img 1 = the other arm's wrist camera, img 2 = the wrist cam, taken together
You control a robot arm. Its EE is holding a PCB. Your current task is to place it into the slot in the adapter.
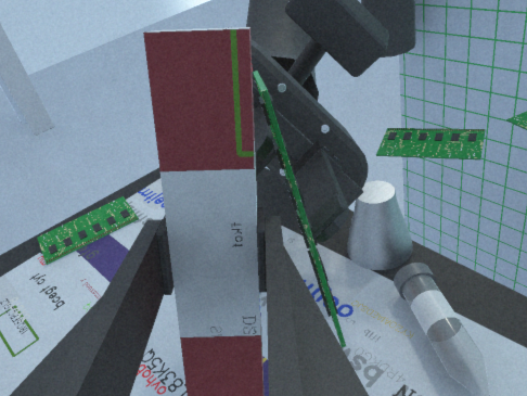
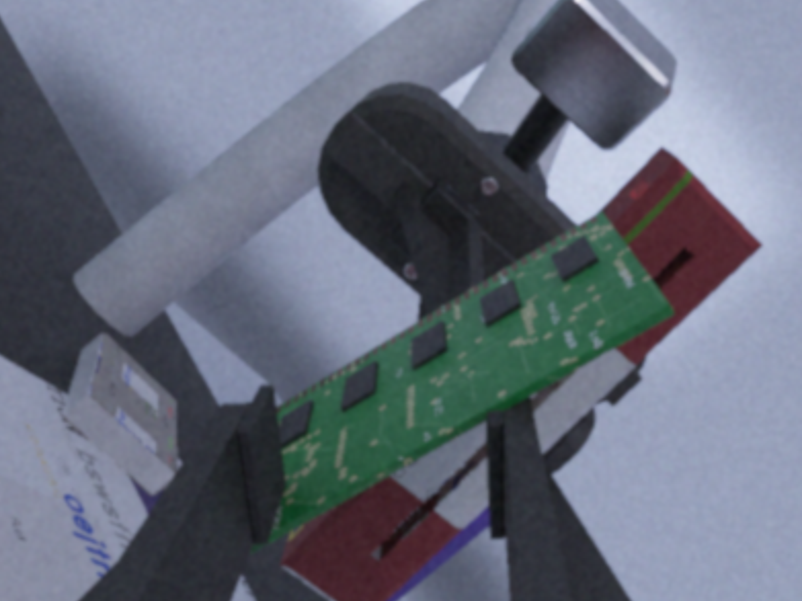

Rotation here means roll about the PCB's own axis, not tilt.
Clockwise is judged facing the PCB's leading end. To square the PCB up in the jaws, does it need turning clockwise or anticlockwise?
anticlockwise
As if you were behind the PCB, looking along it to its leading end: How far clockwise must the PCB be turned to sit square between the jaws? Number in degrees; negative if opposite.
29.9
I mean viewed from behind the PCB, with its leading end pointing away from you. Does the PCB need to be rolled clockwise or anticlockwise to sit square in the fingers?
clockwise
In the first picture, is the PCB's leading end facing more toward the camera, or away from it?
toward
